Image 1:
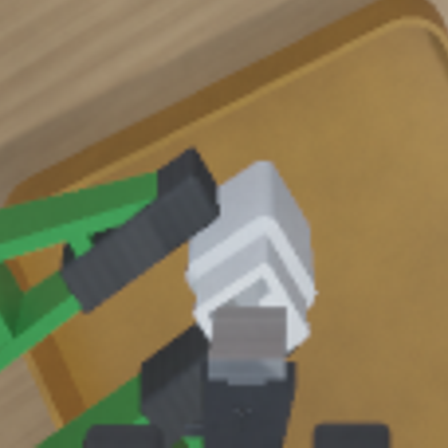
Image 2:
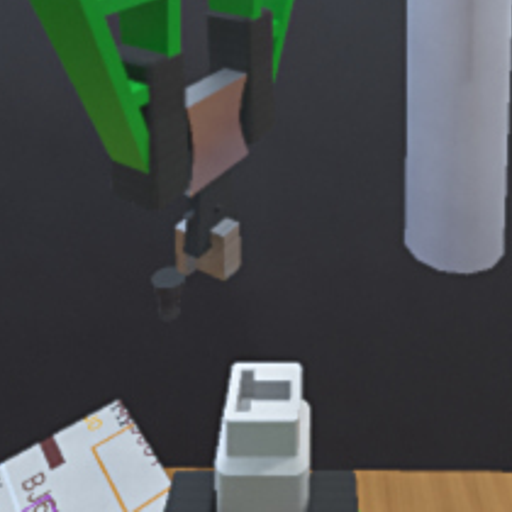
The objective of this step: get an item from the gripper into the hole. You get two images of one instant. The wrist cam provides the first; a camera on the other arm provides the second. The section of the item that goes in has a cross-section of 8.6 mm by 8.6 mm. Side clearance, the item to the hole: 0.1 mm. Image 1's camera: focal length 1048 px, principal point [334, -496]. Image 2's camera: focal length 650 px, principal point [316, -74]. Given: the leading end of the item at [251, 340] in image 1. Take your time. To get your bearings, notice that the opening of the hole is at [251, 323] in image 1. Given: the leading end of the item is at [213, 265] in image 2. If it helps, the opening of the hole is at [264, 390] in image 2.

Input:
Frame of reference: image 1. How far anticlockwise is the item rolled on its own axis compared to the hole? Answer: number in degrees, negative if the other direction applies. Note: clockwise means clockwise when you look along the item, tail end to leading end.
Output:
-30.8
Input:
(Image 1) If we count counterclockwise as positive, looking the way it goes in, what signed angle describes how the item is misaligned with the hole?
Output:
-30.8°
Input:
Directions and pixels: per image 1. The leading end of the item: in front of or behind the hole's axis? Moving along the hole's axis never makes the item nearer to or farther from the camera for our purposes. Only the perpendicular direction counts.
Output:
in front
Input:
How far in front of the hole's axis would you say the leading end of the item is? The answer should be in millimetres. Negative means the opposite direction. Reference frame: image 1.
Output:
10.6
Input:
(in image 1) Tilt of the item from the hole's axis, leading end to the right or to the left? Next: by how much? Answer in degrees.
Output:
right, 4.2°
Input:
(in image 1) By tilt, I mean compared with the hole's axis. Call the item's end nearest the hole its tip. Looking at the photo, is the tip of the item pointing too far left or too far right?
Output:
It's pointing too far right.
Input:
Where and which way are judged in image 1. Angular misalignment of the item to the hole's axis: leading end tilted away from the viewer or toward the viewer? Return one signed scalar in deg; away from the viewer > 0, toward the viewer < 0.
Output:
-2.3
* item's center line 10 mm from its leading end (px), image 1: [245, 410]
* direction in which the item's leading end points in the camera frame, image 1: [-0.01, 0.02, 1.00]
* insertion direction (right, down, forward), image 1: [-0.08, 0.06, 0.99]
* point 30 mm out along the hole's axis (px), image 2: [263, 218]
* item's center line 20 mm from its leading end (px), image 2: [209, 158]
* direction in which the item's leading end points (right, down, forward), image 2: [0.00, 0.99, 0.17]
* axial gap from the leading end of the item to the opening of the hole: 18.5 mm
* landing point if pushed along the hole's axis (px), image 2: [214, 366]
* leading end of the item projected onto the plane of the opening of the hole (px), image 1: [250, 242]
